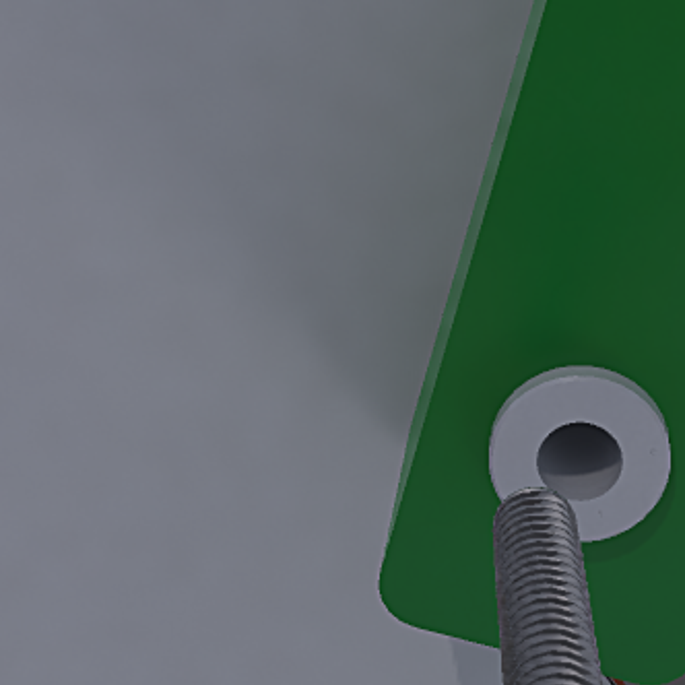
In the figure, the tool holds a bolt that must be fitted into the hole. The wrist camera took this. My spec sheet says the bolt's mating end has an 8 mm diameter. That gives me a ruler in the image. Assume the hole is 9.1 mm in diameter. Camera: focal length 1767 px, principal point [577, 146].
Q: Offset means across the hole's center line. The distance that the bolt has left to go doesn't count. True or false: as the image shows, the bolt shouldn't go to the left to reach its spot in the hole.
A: True

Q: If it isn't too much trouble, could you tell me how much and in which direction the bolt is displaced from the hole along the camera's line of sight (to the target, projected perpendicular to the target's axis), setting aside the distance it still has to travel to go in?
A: 3.4 mm toward the camera

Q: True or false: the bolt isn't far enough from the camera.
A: True

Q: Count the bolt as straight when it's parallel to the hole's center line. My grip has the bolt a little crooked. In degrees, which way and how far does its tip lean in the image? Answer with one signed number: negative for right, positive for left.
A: 4°

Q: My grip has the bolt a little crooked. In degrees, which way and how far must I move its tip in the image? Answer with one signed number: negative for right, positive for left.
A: -4°
